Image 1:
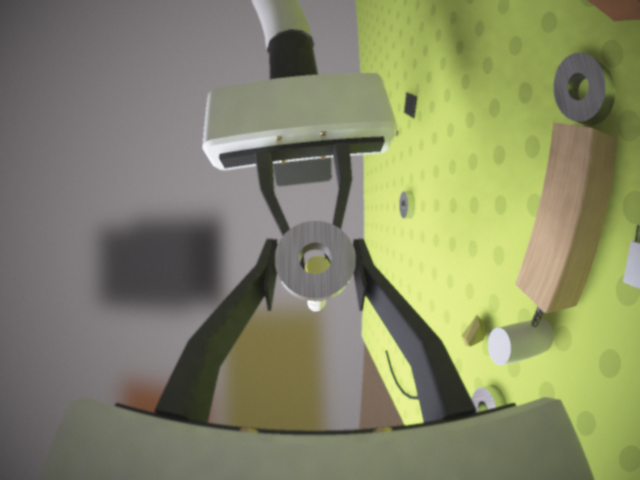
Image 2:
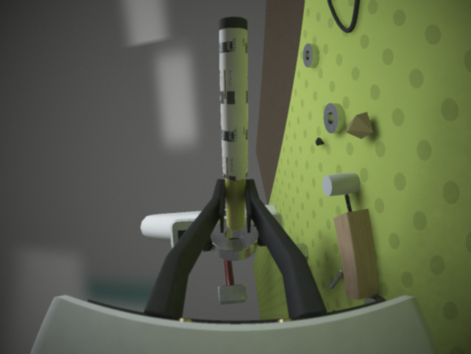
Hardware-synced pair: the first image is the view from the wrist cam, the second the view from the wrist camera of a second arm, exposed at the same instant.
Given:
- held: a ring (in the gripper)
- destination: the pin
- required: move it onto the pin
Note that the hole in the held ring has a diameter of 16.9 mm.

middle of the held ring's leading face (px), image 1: (315,264)
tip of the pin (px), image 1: (317,267)
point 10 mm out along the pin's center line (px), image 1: (318,262)
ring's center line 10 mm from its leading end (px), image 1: (315,258)
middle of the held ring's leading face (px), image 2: (234,233)
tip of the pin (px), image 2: (236,225)
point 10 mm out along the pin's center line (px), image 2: (236,234)
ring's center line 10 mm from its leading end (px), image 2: (234,242)
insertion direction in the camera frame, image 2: [-0.01, -0.90, -0.43]
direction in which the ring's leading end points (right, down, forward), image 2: [-0.01, -0.90, -0.43]
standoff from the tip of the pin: 9.7 mm
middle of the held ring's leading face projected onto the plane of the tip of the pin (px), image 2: (234,225)
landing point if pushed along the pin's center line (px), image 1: (315,268)
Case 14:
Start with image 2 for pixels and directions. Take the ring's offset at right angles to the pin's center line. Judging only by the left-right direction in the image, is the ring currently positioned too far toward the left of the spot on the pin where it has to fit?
Yes
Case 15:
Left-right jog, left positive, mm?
-1.6 mm
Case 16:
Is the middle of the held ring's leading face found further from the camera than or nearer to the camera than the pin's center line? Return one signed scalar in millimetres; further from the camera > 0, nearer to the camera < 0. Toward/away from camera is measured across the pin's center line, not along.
0.7
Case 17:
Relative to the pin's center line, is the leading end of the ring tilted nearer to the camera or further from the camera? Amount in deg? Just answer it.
0 degrees
